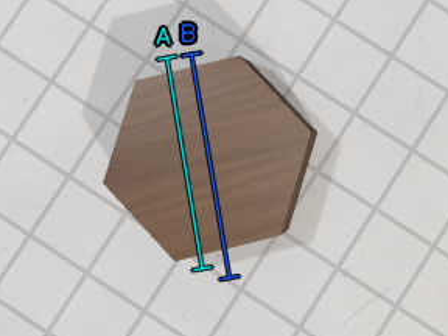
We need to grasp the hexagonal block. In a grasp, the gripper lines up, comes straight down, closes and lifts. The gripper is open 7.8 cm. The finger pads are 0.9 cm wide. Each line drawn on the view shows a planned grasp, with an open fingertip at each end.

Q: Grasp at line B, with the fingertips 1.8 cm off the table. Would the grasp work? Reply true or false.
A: false
